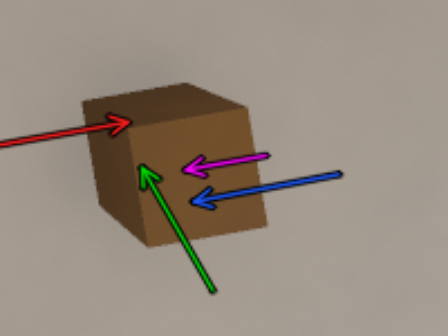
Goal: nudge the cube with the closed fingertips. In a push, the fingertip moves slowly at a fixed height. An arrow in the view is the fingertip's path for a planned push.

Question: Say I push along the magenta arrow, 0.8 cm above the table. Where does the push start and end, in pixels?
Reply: From [266, 155] to [186, 169]

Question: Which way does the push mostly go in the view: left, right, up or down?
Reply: left

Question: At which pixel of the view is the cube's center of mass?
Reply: [168, 159]

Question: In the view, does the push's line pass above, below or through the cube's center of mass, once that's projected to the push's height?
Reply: Below it

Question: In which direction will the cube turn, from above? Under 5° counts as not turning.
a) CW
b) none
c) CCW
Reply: a
